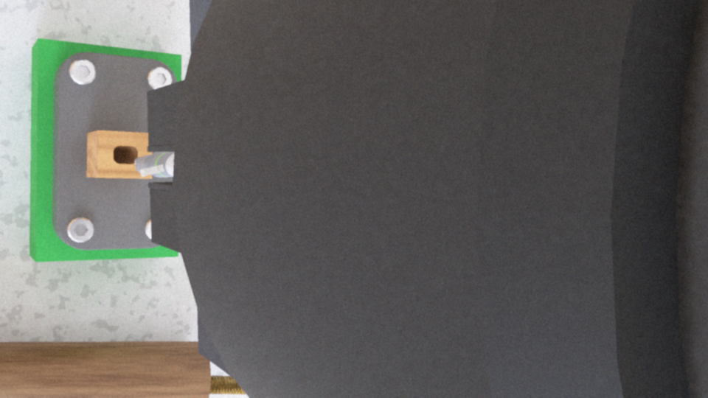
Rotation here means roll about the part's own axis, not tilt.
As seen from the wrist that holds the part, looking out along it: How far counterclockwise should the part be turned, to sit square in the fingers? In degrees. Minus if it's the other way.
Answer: -12
